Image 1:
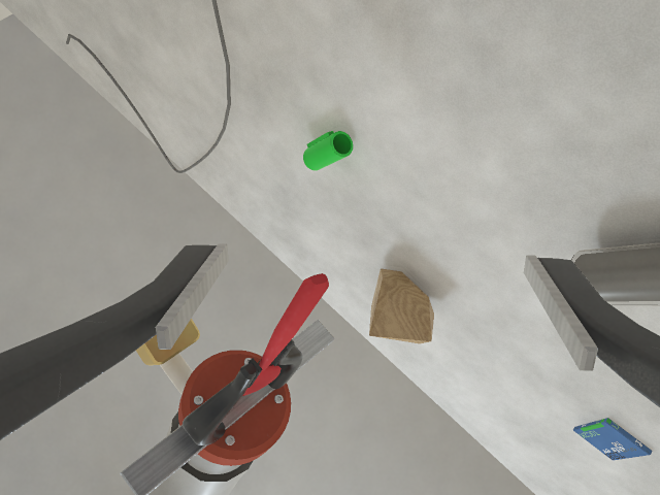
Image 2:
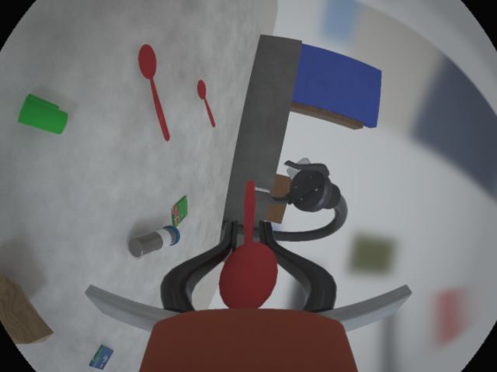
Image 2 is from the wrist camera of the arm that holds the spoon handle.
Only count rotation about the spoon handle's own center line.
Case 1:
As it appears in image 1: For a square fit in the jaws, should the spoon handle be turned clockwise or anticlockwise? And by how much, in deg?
anticlockwise, 21°
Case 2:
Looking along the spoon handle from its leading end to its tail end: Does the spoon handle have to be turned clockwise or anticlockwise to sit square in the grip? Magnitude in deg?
anticlockwise, 21°
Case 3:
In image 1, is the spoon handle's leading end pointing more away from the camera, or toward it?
toward
